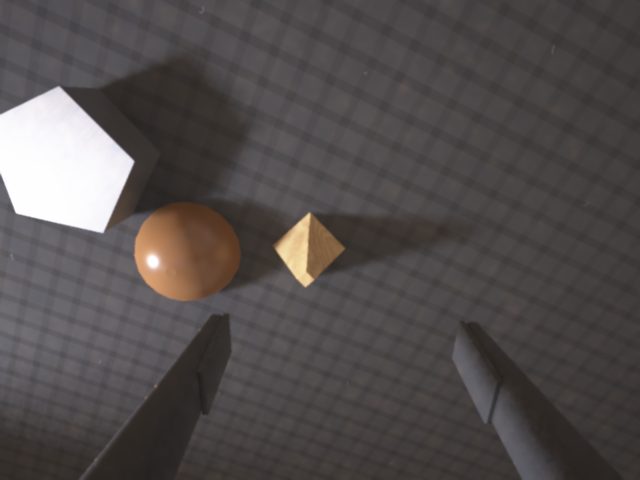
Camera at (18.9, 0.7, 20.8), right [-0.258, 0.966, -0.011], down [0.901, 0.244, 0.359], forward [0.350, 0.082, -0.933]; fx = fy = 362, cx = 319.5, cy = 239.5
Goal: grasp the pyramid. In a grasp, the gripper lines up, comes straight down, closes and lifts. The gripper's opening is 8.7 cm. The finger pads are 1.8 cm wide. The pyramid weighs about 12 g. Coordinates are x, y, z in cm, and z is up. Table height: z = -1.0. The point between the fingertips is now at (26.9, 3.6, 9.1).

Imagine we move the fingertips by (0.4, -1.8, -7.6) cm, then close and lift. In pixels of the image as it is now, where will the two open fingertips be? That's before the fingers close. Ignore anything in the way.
(229, 253) and (379, 257)

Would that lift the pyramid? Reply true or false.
true

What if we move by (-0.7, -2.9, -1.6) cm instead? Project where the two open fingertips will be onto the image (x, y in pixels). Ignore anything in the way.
(173, 279) and (383, 286)

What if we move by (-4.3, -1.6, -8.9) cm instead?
(254, 172) and (406, 177)

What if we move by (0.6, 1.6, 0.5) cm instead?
(266, 361) and (492, 368)

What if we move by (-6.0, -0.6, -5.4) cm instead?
(267, 157) and (452, 162)
